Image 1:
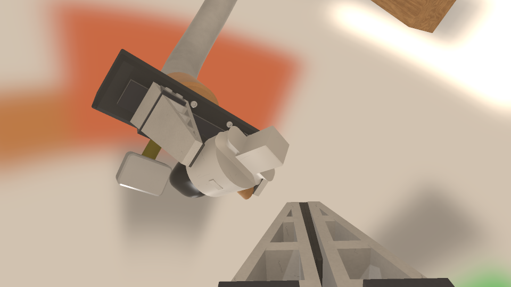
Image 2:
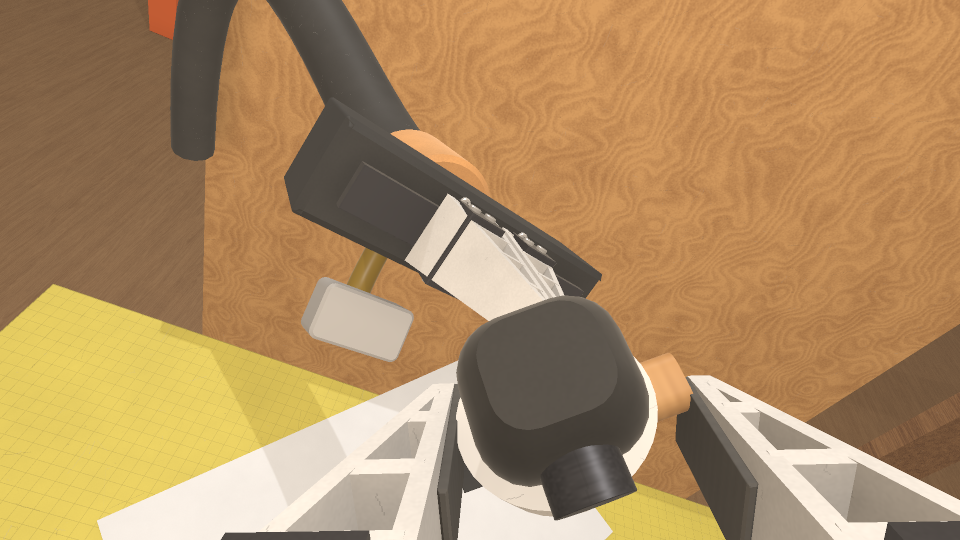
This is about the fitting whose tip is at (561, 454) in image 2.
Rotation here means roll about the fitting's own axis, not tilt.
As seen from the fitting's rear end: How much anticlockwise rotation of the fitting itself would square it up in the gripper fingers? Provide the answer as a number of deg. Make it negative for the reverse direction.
-17.0
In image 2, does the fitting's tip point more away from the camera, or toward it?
away
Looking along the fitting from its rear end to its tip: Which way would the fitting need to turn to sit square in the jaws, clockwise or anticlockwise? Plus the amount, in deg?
17.0° clockwise
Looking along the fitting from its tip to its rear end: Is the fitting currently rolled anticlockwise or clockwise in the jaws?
clockwise
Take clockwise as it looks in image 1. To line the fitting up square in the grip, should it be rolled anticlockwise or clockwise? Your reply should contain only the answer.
anticlockwise
